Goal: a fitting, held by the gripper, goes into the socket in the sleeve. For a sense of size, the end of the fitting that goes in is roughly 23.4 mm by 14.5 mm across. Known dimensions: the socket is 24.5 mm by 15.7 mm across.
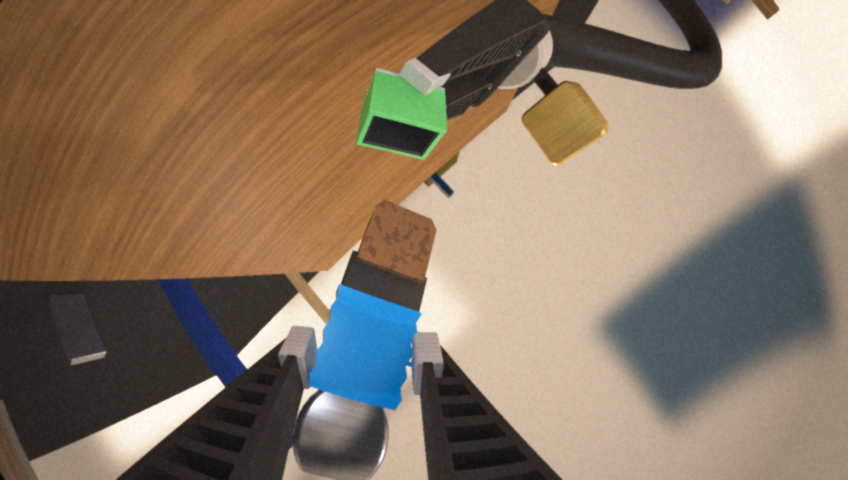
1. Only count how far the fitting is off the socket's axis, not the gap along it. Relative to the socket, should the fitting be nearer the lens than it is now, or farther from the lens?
Nearer

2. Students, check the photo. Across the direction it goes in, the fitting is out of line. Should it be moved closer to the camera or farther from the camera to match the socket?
Closer

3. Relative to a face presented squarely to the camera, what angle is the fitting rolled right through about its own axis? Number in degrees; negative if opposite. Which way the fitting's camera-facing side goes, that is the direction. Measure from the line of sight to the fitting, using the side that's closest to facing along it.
+9

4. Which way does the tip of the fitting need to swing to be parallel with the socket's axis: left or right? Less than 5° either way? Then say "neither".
Left

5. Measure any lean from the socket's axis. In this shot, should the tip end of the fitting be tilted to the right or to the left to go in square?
It should be tilted to the left.

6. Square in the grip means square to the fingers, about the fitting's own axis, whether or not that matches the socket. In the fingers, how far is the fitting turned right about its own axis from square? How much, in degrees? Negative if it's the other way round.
+16

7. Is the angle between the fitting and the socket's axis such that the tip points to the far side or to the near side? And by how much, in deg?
9° to the far side

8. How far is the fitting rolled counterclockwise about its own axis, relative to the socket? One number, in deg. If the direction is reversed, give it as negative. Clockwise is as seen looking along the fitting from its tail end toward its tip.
+3

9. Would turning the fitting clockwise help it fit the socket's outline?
Yes.

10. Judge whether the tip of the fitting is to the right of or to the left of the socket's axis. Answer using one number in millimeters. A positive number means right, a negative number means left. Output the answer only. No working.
+3.0

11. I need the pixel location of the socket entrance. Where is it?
(399, 137)

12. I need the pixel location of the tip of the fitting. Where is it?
(403, 216)

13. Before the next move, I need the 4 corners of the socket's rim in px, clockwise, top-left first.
(375, 117), (436, 133), (420, 155), (364, 142)

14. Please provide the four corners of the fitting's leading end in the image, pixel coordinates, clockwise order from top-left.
(385, 199), (431, 219), (420, 232), (377, 214)

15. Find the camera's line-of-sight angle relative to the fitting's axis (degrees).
58

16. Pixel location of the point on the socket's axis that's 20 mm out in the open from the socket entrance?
(397, 180)

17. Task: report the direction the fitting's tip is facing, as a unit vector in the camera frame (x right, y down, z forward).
[0.21, -0.84, 0.50]

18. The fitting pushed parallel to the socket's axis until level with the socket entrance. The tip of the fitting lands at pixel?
(406, 155)

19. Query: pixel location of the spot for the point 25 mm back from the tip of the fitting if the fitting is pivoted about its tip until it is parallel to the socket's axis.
(402, 281)
